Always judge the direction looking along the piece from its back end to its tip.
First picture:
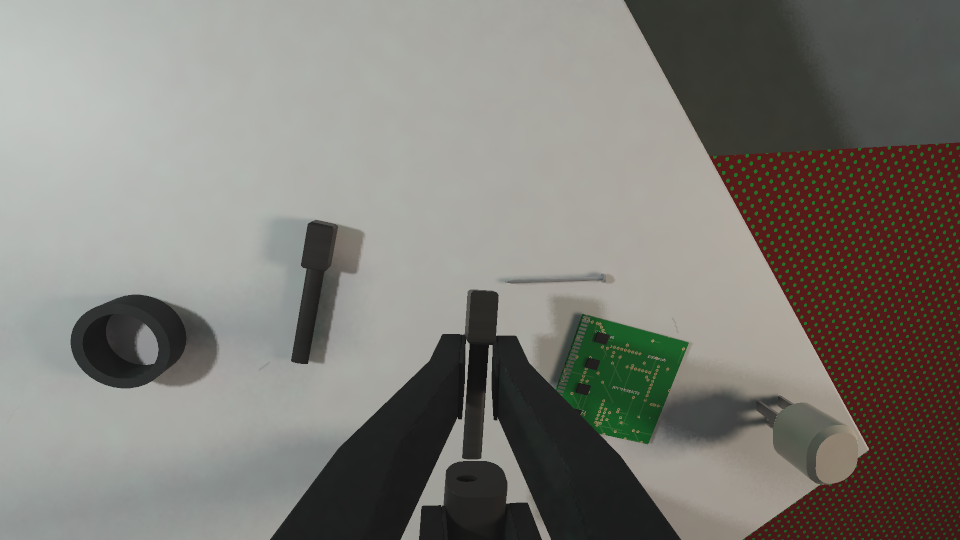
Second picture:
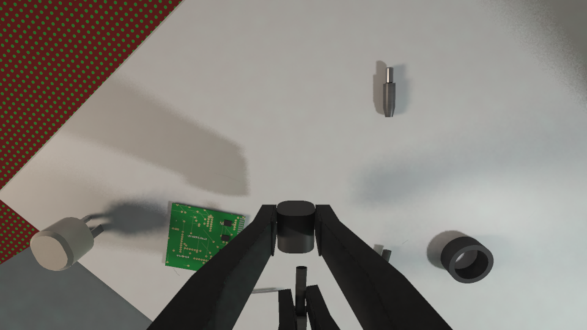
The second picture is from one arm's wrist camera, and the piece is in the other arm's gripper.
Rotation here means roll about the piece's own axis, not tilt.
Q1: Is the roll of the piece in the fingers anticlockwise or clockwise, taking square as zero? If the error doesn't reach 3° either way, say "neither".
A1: Anticlockwise
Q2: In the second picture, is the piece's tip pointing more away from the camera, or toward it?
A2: Toward
